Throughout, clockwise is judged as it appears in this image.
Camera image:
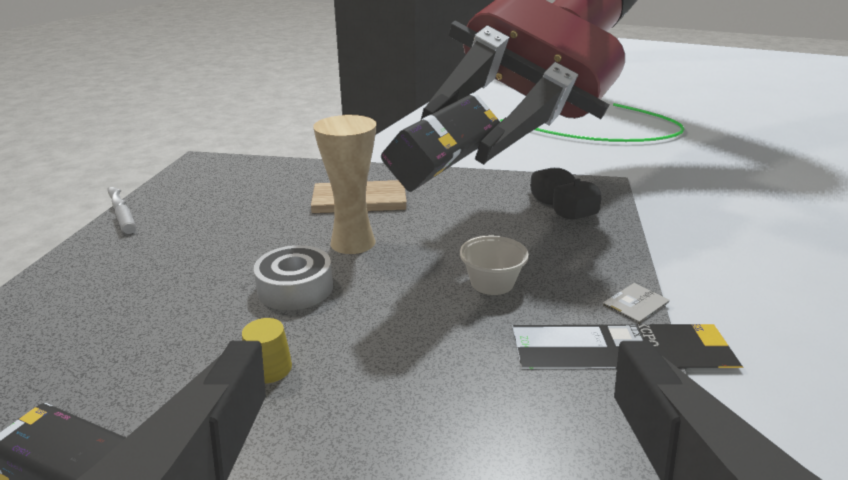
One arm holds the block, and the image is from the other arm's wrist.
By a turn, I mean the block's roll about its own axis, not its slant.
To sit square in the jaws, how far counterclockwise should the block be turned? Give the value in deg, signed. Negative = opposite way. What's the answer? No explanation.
+20
